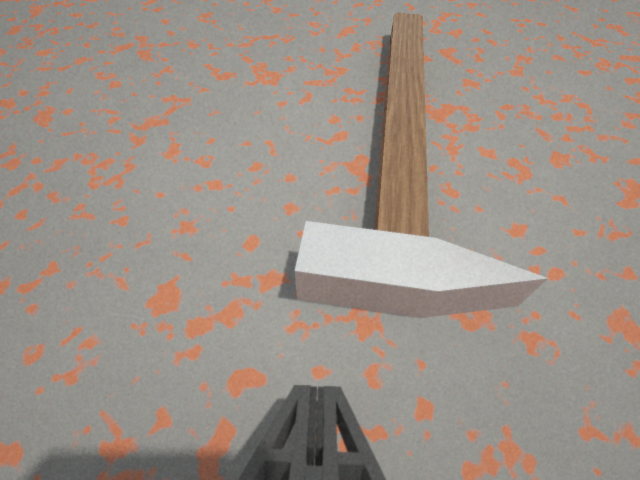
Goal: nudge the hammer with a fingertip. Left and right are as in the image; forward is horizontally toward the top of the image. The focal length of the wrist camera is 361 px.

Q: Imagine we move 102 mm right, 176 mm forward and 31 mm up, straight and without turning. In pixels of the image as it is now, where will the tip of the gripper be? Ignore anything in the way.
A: (522, 7)

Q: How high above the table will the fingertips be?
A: 47 mm

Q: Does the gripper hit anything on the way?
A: Yes.
